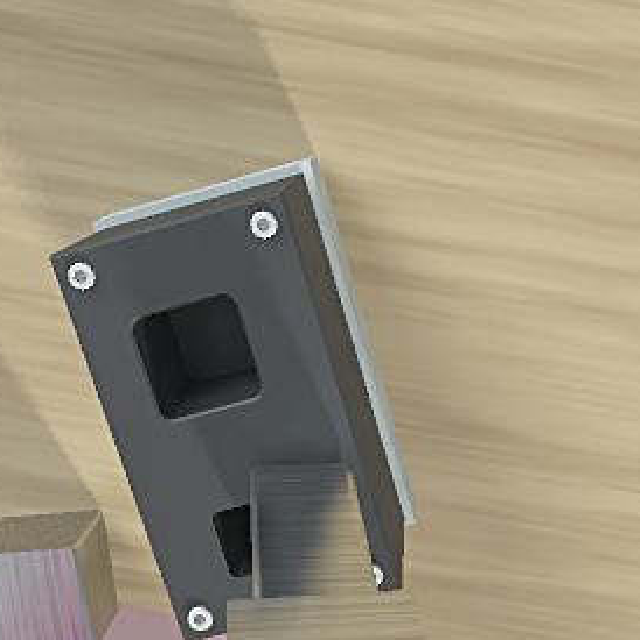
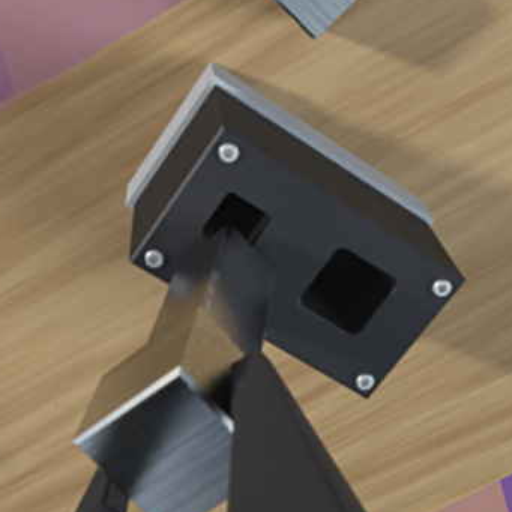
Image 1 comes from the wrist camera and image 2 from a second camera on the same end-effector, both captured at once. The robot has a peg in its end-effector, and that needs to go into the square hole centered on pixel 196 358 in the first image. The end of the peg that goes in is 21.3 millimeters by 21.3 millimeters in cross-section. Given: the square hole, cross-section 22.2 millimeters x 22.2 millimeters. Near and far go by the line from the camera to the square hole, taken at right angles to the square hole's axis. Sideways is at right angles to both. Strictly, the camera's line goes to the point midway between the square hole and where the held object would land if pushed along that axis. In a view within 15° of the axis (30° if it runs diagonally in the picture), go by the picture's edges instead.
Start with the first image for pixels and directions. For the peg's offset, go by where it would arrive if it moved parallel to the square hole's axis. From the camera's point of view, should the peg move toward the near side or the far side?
Toward the near side.
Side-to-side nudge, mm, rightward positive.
-33 mm
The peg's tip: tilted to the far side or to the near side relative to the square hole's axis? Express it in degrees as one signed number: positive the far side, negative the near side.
-2.5
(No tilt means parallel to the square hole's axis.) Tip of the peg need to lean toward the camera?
No
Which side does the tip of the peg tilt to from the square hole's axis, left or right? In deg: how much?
9.6° left
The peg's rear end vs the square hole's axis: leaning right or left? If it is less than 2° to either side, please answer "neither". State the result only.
Right
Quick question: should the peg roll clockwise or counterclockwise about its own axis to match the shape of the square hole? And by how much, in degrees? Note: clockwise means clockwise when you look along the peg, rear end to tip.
15.7° counterclockwise
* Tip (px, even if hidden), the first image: (302, 510)
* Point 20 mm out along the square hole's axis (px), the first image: (179, 380)
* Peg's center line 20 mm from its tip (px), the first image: (307, 553)
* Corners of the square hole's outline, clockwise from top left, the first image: (128, 321), (232, 293), (264, 395), (162, 422)
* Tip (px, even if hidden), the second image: (226, 269)
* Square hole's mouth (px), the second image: (348, 292)
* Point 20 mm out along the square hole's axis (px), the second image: (360, 324)
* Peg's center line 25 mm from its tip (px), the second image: (215, 308)
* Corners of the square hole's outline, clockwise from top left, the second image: (340, 245), (399, 282), (355, 338), (296, 303)
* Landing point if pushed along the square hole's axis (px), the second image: (225, 264)
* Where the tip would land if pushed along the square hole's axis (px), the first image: (303, 505)
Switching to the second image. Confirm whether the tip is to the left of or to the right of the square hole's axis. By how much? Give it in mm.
33 mm left
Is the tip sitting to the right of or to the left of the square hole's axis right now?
Left
